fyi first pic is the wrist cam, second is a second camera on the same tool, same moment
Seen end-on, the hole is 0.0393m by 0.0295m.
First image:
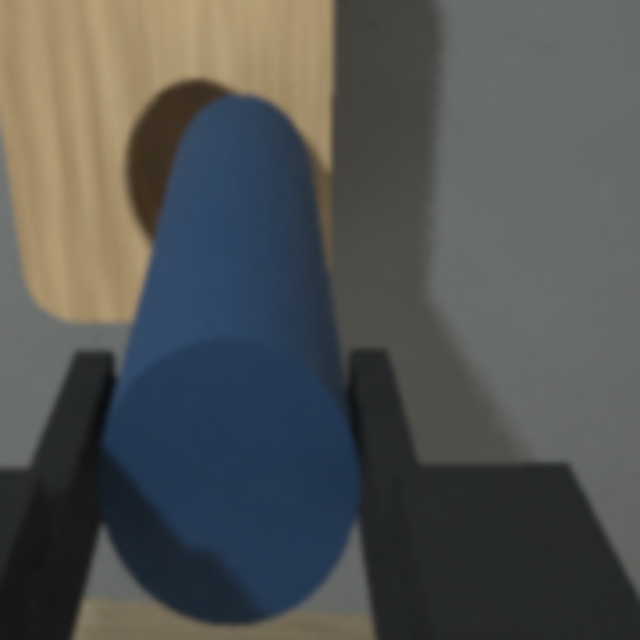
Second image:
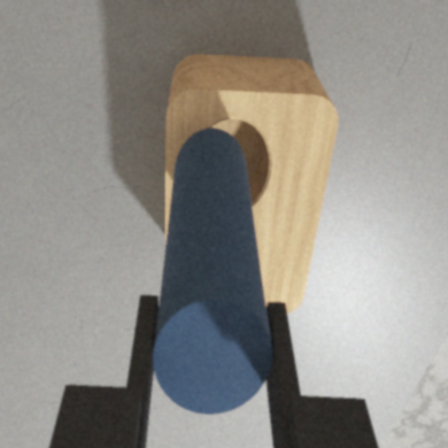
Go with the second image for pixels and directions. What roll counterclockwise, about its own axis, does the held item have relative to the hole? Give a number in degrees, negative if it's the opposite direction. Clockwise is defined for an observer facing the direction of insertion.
-1
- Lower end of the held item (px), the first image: (243,190)
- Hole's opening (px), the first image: (203,184)
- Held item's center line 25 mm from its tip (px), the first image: (241,238)
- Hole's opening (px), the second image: (231,169)
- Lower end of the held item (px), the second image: (210,175)
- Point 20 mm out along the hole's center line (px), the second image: (233,193)
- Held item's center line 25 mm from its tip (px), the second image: (210,207)
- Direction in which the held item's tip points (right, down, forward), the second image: [0.01, -0.59, 0.81]
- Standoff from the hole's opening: 5.3 mm
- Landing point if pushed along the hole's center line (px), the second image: (210,169)
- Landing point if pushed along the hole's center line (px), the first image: (244,182)
